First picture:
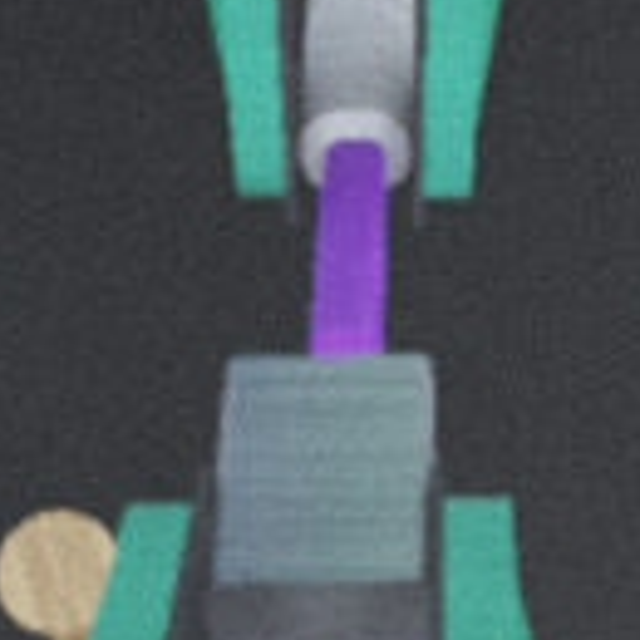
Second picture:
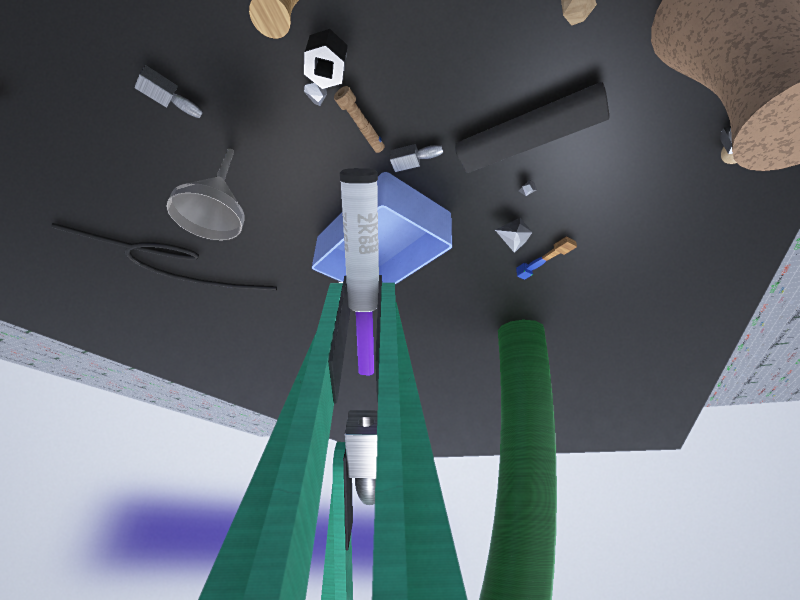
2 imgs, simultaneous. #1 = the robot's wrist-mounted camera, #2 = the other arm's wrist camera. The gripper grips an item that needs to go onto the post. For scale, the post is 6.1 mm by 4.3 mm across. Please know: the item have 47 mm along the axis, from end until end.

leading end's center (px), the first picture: (334, 422)
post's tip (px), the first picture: (346, 346)
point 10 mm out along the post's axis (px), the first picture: (342, 423)
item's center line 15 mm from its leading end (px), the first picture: (327, 558)
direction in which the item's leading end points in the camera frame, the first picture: [-0.02, -0.75, 0.66]
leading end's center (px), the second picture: (366, 421)
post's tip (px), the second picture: (366, 371)
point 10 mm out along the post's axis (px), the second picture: (367, 391)
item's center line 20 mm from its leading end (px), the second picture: (367, 457)
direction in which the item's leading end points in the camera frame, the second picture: [0.01, -0.89, -0.46]
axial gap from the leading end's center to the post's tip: 18.5 mm
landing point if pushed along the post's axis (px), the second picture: (364, 384)
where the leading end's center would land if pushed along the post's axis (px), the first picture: (341, 275)
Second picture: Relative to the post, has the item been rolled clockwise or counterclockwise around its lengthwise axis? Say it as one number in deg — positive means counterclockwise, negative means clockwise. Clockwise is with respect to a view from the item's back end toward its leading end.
-3
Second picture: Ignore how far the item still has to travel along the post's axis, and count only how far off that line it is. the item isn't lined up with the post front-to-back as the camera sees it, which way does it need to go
back, away from the camera
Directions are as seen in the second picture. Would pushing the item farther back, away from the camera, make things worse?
No
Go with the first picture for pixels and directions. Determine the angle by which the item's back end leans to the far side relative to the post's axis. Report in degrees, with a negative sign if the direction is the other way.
0
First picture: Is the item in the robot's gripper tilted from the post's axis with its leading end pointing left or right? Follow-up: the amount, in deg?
0 deg
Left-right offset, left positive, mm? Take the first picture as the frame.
0.7 mm
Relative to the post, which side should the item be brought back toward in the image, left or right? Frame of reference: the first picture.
Right
